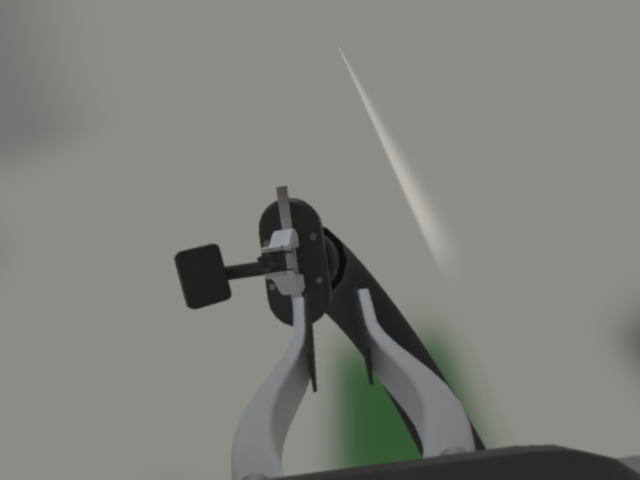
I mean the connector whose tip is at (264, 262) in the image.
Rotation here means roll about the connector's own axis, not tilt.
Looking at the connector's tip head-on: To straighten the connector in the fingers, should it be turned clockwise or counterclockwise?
Clockwise
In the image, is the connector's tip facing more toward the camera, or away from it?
Toward
